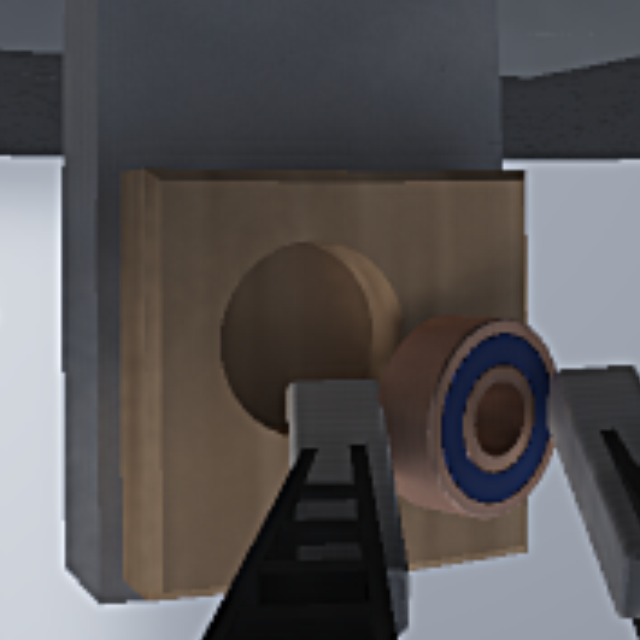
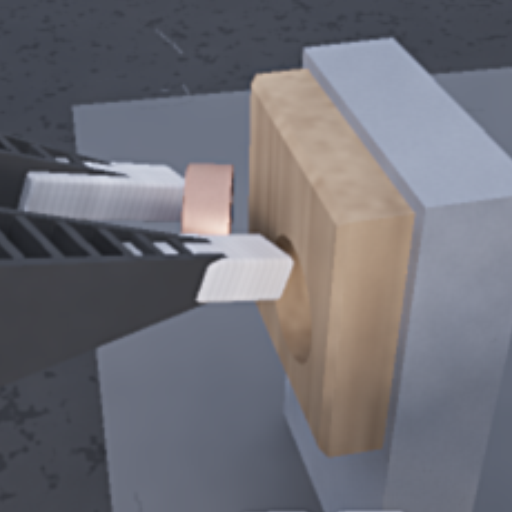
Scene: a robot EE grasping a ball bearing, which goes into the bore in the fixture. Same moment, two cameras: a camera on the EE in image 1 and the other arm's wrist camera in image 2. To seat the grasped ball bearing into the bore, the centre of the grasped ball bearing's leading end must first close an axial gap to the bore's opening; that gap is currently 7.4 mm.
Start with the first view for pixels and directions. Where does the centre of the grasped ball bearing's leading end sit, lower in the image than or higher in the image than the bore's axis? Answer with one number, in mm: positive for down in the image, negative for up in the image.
+4.9
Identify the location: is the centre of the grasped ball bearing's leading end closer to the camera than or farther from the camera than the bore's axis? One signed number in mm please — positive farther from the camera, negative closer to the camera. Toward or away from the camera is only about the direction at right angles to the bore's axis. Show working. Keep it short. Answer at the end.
The first view: leading end at (445, 411), bore at (314, 340)
The second view: leading end at (230, 226), bore at (290, 299)
Let g be the gap along the axis, d the offset away from the first view's camera, and s the offset downward in the first view
s ≈ 4.9 mm
In the first view it looks 15.1 mm out along the axis: 0.42 g + 0.91 d - 0.04 s = 15.1
In the second view it looks 8.1 mm out along the axis: 0.97 g + 0.15 d - 0.21 s = 8.1
Solving: g = 7.3 mm, d = 13.4 mm
Final answer: +13.4
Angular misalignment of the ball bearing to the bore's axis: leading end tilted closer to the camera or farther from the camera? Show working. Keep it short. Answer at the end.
If it were straight, the ball bearing would be seen about 31° from end-on
It's seen about 48° from end-on
Its tail end leans 48 - 31 = 17° farther from the camera, so its leading end points closer to the camera
Final answer: closer
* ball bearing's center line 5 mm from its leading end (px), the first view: (481, 416)
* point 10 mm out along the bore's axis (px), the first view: (355, 346)
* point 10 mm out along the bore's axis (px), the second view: (232, 307)
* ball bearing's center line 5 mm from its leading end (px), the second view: (201, 224)
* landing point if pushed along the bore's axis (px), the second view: (272, 220)
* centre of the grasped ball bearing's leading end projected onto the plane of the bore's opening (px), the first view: (412, 404)
